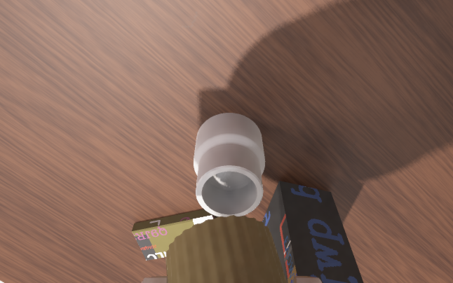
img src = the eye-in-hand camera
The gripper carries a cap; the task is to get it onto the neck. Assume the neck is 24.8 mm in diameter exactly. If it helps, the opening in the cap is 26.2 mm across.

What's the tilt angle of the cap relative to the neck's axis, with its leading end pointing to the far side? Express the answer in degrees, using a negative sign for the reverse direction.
-10
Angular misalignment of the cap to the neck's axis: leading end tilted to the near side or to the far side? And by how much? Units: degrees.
10 degrees to the near side
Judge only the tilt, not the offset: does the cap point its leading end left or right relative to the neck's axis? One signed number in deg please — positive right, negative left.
-12
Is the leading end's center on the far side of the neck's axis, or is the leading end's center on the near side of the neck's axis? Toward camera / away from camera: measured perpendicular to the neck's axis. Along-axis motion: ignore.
near side
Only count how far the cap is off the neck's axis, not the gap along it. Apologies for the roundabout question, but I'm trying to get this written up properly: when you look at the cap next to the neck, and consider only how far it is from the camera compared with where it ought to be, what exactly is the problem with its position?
It's too close to the camera
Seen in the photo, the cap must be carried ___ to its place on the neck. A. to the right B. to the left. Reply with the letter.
A
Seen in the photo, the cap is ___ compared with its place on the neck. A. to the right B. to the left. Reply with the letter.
B
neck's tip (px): (229, 193)
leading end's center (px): (219, 249)
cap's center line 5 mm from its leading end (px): (223, 265)
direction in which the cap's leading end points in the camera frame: [-0.20, -0.56, 0.80]
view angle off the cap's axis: 60 degrees
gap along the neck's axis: 27.0 mm
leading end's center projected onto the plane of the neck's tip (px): (221, 186)
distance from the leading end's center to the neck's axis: 4.4 mm
